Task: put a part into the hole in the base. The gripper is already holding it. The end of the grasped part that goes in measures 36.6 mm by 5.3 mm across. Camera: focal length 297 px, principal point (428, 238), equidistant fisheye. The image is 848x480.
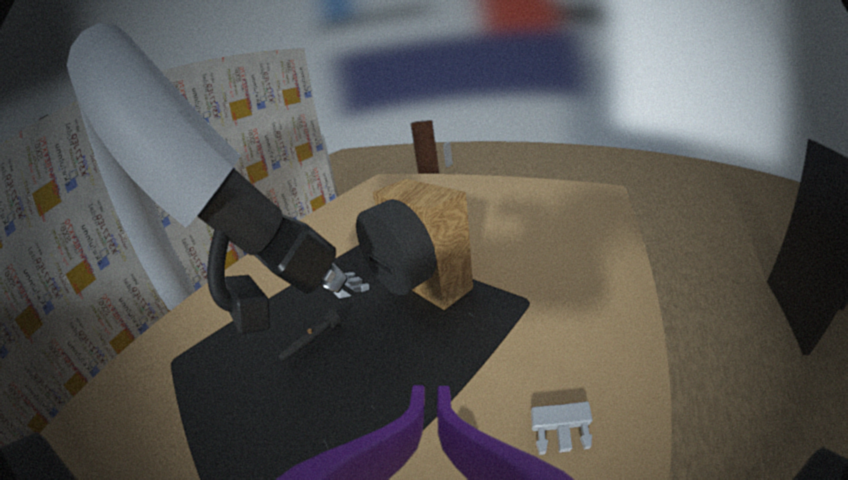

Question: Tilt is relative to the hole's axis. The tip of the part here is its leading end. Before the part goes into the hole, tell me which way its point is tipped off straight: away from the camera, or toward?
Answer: Away
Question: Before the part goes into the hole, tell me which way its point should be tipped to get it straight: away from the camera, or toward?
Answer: Toward
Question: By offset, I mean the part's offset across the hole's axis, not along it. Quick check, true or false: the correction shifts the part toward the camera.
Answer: True
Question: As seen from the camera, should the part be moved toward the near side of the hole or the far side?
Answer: near
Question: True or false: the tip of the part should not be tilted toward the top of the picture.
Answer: False
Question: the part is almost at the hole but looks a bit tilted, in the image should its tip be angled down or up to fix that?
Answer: its tip should be angled up.
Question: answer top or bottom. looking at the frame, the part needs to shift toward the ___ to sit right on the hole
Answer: top
